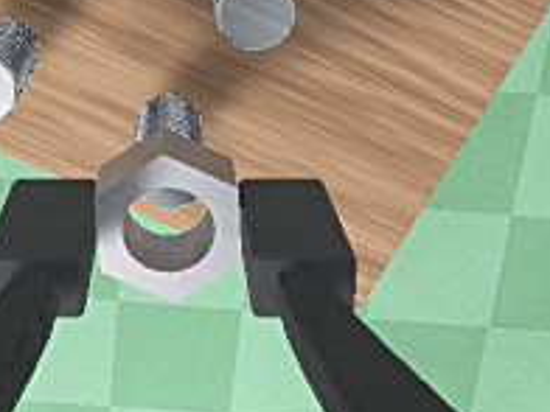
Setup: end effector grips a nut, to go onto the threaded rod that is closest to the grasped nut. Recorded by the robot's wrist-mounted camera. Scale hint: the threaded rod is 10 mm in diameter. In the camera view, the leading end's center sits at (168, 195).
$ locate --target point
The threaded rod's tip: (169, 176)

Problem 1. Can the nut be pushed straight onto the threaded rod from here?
Yes. It's lined up and straight, so slide it straight on.
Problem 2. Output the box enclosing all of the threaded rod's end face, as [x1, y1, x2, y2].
[132, 141, 206, 209]
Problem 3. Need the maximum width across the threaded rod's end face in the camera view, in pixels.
74 px
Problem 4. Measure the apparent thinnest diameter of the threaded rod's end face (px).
68 px
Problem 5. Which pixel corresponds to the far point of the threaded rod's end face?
(169, 210)
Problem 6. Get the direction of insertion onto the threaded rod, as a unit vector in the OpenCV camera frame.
[0.00, -0.25, 0.97]
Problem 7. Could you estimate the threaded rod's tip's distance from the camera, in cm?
10.4 cm
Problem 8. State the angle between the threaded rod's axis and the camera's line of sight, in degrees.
25°
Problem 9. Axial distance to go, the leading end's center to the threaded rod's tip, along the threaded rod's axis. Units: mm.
6 mm
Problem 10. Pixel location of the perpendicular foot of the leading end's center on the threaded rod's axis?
(169, 196)
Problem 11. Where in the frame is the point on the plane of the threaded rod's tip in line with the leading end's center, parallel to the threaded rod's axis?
(168, 176)
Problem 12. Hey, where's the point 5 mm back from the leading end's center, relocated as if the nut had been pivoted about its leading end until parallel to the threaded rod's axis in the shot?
(168, 215)
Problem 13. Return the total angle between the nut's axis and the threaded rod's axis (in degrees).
0°
